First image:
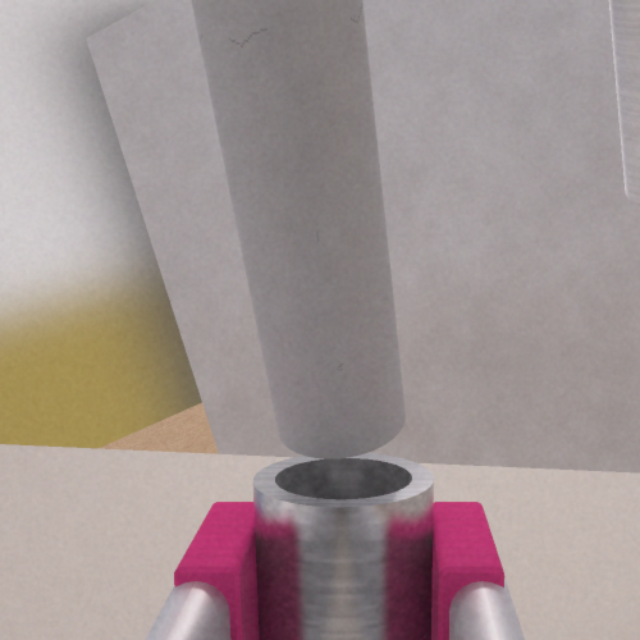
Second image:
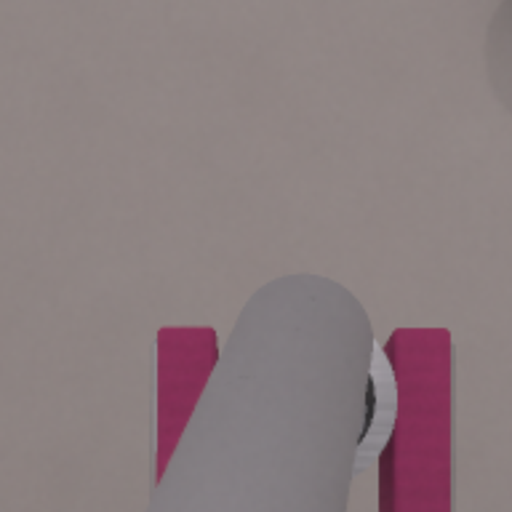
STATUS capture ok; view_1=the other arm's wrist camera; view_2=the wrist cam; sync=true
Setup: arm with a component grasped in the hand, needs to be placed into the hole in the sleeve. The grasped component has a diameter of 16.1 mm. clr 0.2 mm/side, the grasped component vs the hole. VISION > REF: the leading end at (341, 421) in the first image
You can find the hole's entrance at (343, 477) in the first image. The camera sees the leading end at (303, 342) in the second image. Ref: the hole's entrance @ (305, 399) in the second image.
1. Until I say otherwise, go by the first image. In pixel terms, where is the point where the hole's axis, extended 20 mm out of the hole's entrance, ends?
(341, 310)
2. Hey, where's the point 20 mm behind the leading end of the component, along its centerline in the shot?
(319, 273)
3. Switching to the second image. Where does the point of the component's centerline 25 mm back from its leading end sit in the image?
(285, 398)
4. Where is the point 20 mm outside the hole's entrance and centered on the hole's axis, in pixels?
(311, 387)
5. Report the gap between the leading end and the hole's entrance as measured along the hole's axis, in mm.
5.4 mm
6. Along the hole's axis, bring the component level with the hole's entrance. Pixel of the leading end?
(302, 346)
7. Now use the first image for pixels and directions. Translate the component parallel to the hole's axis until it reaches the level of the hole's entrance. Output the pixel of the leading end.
(342, 462)
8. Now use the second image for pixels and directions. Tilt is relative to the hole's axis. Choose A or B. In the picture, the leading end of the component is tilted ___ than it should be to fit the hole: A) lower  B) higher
B
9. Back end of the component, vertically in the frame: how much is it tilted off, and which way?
19°, down
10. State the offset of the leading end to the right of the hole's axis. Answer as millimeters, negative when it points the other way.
-0.4
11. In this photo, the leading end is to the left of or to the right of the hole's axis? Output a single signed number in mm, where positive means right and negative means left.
-0.4
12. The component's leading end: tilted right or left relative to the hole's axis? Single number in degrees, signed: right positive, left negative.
6
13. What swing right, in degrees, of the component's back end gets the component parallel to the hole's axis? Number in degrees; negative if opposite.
6
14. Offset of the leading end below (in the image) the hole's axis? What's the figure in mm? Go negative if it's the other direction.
-6.3
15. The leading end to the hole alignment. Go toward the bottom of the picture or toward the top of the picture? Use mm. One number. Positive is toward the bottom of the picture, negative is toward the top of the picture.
6.3
